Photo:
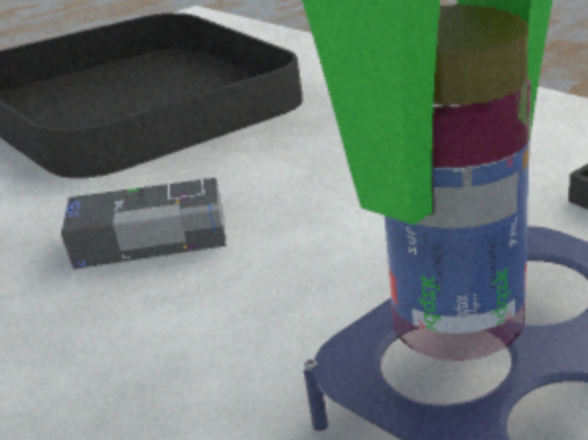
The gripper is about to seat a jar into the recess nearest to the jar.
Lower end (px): (459, 324)
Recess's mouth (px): (446, 357)
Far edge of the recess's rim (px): (445, 318)
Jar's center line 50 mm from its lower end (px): (454, 166)
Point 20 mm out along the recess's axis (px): (443, 302)
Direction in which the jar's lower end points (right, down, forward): [0.01, 0.82, 0.58]
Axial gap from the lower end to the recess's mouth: 13 mm
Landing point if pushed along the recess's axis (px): (460, 359)
